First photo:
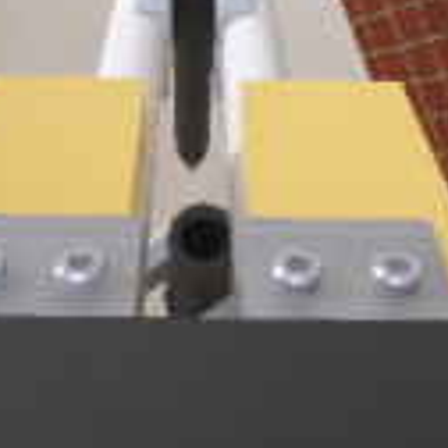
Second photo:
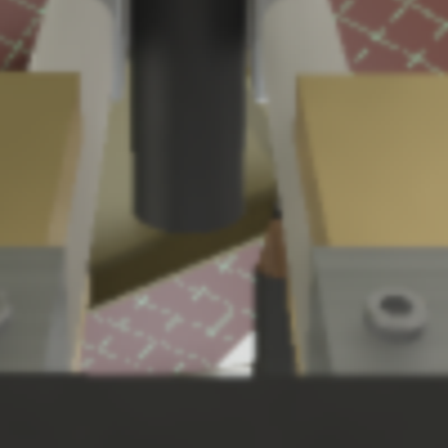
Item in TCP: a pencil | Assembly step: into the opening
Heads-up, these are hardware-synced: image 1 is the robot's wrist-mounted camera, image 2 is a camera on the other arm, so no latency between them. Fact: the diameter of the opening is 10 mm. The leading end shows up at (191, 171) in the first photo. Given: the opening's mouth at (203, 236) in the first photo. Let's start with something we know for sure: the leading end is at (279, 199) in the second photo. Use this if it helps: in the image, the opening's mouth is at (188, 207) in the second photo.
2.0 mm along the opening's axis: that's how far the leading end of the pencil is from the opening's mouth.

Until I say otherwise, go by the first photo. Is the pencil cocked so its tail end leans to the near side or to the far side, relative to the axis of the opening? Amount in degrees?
0°
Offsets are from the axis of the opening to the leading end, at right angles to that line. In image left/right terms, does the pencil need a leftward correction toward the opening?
No
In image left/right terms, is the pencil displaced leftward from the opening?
Yes
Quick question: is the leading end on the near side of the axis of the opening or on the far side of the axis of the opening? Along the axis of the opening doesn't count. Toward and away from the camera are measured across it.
far side
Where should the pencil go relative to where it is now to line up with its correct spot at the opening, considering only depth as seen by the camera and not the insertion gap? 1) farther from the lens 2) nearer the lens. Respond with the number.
2
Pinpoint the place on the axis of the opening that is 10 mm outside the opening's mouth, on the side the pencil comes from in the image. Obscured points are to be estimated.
(204, 220)
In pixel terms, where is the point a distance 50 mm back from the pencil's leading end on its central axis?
(193, 61)
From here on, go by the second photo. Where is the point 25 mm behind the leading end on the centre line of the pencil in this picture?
(276, 345)
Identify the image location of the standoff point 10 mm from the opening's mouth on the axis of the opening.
(187, 269)
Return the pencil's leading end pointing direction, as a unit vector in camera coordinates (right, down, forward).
[0.00, -0.97, -0.24]
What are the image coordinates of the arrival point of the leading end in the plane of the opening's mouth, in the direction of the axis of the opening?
(280, 186)
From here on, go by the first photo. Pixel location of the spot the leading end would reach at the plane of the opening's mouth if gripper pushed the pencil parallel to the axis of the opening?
(191, 175)
